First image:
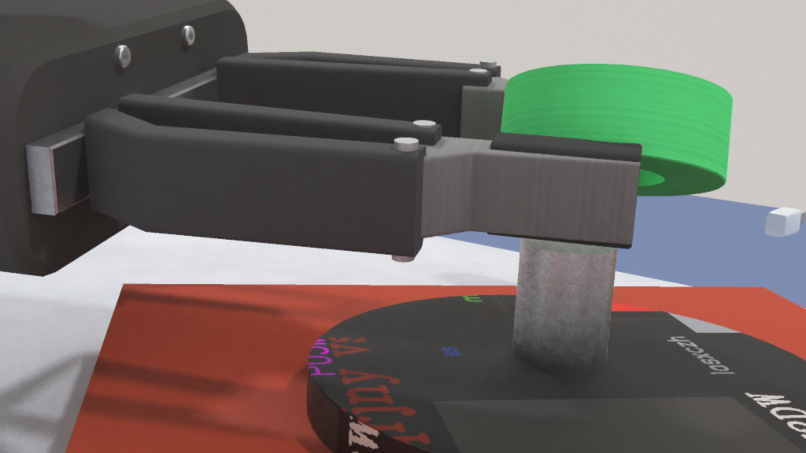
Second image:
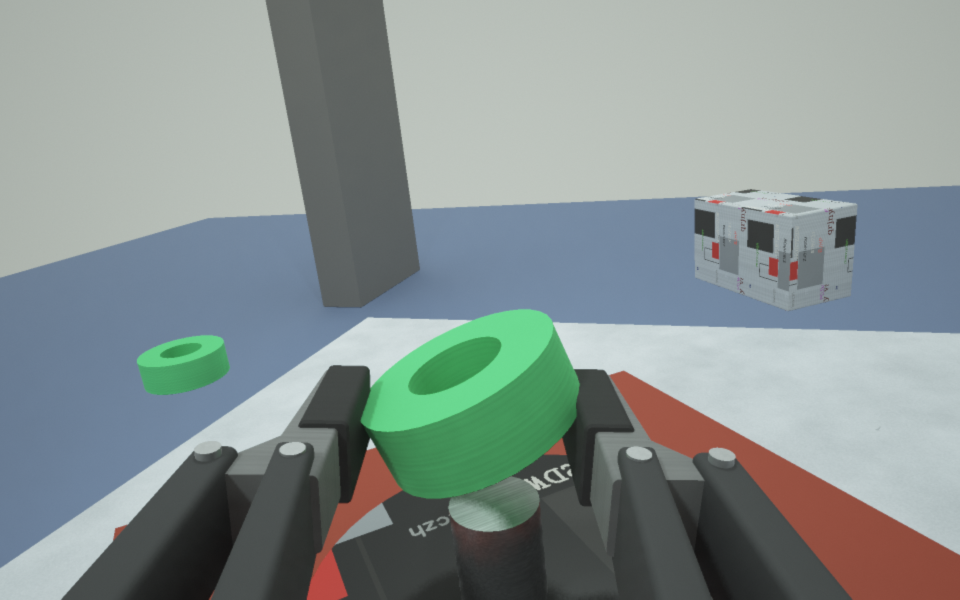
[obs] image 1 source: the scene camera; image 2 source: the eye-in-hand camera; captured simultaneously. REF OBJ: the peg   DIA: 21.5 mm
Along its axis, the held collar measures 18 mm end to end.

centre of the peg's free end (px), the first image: (568, 242)
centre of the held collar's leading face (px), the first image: (608, 175)
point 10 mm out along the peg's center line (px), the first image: (572, 198)
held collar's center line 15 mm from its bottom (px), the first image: (615, 109)
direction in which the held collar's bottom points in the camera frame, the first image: [-0.12, 0.99, -0.11]
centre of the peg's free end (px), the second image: (493, 501)
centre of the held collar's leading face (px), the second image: (486, 426)
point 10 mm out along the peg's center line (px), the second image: (489, 464)
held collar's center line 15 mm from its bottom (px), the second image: (459, 374)
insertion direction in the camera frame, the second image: [0.11, 0.95, 0.30]
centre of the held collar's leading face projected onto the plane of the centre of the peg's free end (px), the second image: (493, 483)
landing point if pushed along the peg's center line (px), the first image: (602, 246)

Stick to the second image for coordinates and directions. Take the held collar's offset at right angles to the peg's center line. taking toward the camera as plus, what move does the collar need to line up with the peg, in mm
+7 mm

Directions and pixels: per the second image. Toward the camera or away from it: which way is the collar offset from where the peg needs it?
Away

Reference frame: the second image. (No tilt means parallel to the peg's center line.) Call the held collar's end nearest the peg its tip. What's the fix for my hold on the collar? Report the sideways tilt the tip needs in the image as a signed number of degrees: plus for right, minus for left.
-19°

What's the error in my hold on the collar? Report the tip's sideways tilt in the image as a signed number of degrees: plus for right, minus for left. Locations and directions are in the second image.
19°

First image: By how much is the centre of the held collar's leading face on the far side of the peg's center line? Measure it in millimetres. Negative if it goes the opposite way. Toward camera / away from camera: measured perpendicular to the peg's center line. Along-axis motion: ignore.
0

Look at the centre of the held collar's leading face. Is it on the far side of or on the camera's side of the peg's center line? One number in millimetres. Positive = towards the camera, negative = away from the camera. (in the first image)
0
